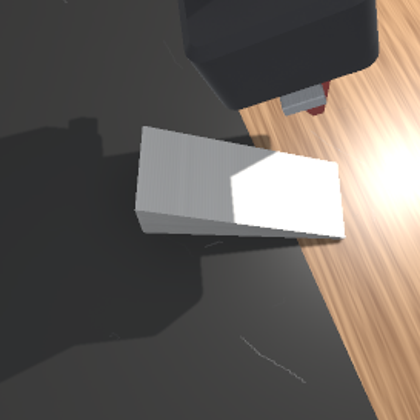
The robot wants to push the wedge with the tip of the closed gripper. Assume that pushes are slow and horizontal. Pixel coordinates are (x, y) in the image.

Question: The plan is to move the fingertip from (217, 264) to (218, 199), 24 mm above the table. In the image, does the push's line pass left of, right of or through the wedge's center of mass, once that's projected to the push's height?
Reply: Through it

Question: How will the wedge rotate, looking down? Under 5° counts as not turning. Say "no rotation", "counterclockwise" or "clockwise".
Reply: no rotation
